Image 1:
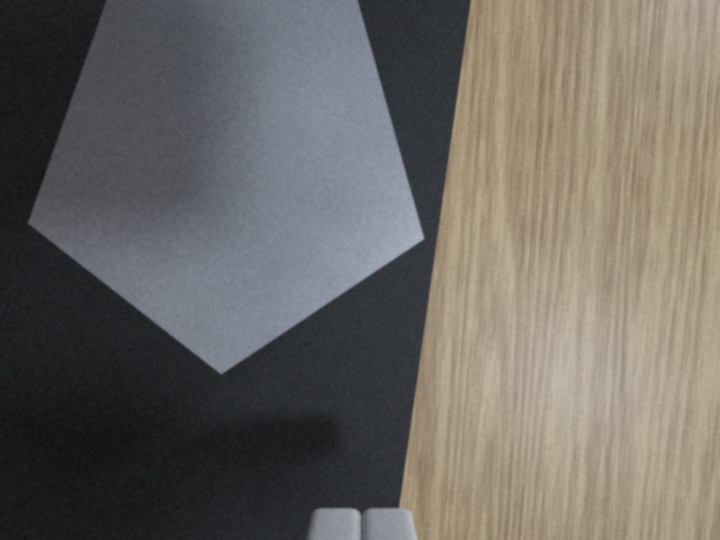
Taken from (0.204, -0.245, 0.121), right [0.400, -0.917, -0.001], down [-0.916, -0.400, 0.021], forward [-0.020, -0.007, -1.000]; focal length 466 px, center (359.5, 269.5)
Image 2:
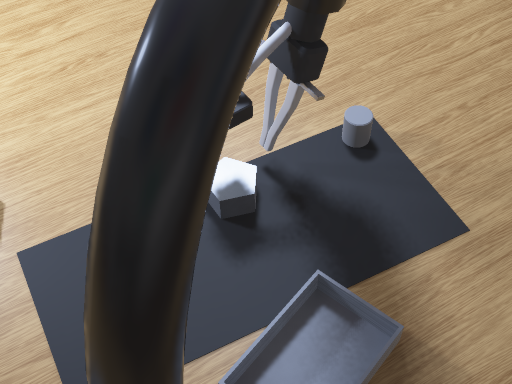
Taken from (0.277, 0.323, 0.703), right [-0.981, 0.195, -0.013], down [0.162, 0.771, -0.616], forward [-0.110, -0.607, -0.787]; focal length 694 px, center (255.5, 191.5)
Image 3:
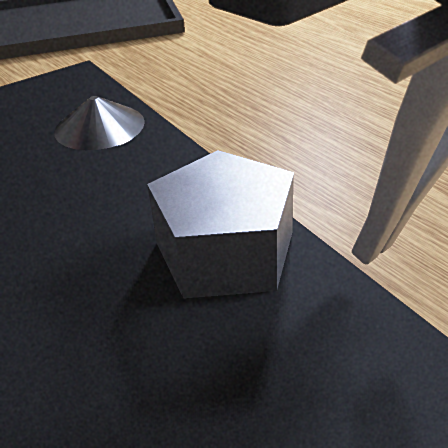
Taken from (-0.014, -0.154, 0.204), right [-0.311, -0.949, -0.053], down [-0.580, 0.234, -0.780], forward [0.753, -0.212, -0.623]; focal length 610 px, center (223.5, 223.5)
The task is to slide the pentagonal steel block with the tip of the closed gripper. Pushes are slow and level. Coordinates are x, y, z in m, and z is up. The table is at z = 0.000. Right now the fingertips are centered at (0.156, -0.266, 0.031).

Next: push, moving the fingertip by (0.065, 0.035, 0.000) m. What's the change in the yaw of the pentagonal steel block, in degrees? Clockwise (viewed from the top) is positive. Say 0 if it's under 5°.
-27

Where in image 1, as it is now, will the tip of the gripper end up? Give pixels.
(332, 149)

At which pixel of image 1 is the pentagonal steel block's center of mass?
(252, 183)

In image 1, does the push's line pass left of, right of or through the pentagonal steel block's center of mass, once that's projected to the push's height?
Right of it
